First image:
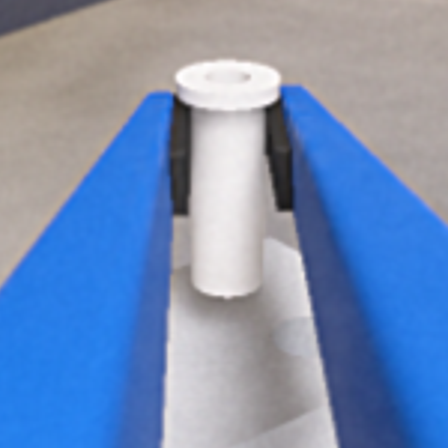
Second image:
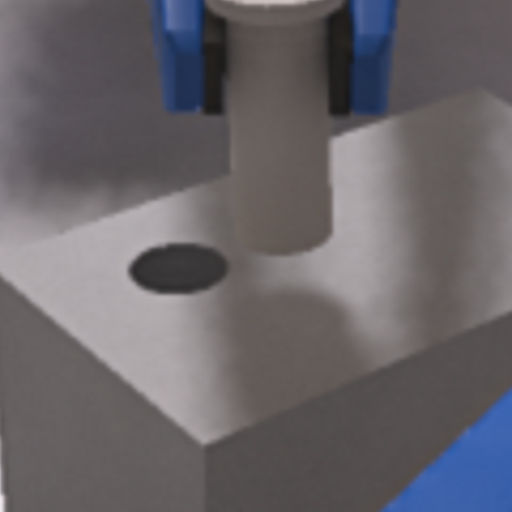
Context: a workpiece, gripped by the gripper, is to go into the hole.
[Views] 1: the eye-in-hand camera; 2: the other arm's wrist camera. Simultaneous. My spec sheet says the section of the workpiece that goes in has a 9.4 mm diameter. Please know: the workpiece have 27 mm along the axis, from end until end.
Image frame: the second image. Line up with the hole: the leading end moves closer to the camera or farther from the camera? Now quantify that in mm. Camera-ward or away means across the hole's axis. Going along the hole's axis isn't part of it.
Farther, 3.9 mm
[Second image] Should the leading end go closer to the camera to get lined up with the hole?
No
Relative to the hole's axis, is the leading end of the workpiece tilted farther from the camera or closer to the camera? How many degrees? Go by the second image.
Closer, 2°
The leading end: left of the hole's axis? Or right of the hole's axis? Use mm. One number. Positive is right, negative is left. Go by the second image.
10.2
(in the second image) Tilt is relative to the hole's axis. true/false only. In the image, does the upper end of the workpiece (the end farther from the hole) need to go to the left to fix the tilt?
false
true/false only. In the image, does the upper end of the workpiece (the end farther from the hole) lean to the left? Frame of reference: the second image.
true
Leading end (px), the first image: [226, 277]
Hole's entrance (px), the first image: [309, 336]
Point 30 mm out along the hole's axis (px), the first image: [307, 111]
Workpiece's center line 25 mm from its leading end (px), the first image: [227, 94]
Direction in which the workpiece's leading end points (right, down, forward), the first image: [0.00, 0.97, 0.24]
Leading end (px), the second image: [283, 231]
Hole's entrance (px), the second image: [178, 268]
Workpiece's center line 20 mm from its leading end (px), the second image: [277, 47]
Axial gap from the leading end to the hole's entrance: 6.4 mm
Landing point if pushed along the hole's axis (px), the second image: [284, 286]
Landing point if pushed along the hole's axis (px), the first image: [227, 323]
